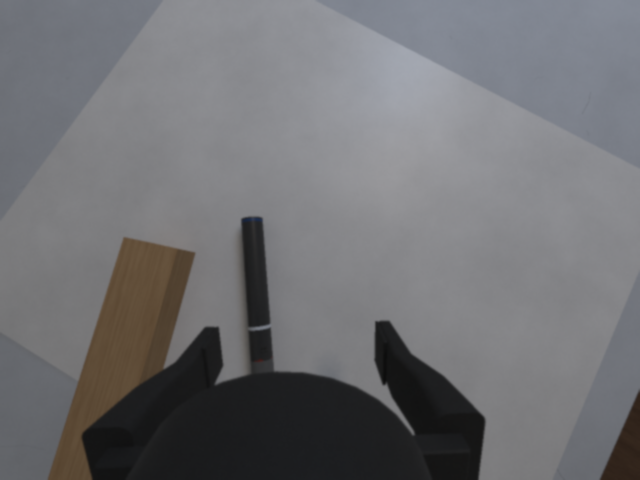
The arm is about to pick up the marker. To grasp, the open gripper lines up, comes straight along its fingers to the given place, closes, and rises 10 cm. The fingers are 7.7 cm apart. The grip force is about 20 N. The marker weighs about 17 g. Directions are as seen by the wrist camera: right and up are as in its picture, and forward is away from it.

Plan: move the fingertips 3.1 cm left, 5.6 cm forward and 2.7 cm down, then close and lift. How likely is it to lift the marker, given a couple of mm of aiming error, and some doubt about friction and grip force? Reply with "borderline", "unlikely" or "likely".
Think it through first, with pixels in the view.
Open fingertips: (205, 354) and (315, 350)
Their height above the table: 0.8 cm
Way in: clear.
The fingers overlap it by 1.3 cm from their tips.
Width at the pads: 1.6 cm
Once gripped, the pads press on it head-on.
Weight: about 17 g
Center of mass: (258, 315)
The pads can hold that.
Answer: likely

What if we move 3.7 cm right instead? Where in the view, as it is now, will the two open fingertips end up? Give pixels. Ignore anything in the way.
(294, 346) and (446, 340)

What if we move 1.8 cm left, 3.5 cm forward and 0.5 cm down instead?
(212, 333) and (335, 329)

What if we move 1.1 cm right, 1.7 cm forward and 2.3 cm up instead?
(251, 294) and (387, 289)

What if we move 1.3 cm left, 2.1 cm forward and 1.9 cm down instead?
(211, 364) and (344, 359)

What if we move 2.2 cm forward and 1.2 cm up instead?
(234, 310) and (367, 306)

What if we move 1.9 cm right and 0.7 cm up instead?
(258, 331) and (411, 326)
